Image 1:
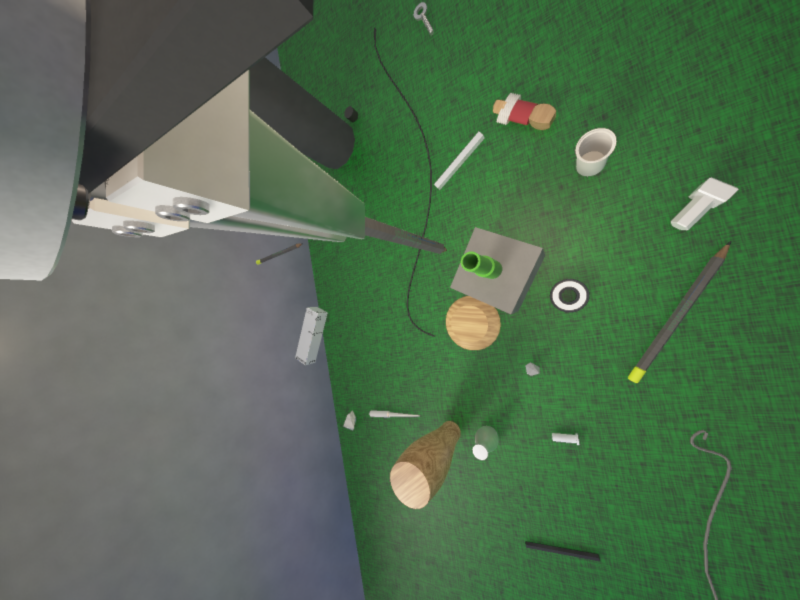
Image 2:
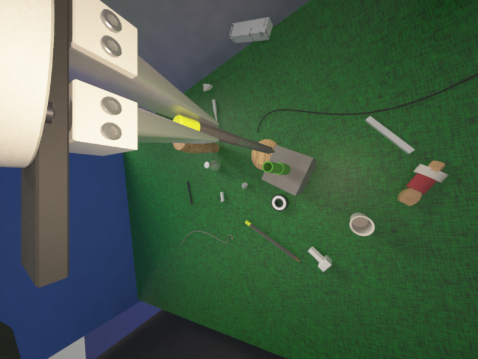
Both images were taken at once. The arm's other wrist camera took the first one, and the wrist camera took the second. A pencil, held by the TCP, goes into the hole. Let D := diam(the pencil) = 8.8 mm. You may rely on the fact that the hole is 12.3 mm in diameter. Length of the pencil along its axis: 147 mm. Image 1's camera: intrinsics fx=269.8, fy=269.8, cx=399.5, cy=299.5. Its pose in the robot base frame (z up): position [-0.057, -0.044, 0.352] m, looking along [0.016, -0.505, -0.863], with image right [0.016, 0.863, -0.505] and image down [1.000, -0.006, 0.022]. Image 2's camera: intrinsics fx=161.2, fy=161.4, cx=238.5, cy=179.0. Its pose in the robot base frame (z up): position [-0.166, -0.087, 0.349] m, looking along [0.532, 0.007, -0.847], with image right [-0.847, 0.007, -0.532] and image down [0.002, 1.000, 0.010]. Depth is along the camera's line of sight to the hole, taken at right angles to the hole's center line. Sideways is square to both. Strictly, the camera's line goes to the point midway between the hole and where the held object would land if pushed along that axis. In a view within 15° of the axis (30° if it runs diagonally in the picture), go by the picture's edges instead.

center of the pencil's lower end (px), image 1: (446, 250)
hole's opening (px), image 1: (470, 261)
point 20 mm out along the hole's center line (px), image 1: (462, 258)
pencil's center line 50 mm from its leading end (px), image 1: (420, 242)
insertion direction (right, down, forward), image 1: [0.51, -0.02, 0.86]
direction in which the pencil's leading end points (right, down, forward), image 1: [0.49, -0.06, 0.87]
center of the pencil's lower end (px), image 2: (274, 152)
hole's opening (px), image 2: (267, 166)
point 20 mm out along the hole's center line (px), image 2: (261, 165)
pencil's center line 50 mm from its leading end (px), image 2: (257, 146)
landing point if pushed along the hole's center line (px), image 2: (274, 152)
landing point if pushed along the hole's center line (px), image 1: (446, 250)

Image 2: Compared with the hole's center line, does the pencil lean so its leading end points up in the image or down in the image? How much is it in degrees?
up, 2°

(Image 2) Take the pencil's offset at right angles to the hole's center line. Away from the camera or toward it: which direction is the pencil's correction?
Away from the camera.

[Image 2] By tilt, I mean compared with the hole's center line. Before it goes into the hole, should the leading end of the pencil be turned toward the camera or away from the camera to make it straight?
away

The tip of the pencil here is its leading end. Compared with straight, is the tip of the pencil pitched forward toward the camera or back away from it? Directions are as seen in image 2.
The tip is pitched forward toward the camera.

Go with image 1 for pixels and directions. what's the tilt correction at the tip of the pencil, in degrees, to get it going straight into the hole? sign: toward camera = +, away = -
+2°

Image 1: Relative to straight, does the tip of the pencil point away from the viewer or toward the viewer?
away

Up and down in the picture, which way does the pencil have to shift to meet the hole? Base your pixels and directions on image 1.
Down

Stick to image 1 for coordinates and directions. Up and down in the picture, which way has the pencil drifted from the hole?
Up

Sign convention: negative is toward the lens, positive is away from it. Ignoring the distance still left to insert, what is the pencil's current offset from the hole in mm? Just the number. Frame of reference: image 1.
22
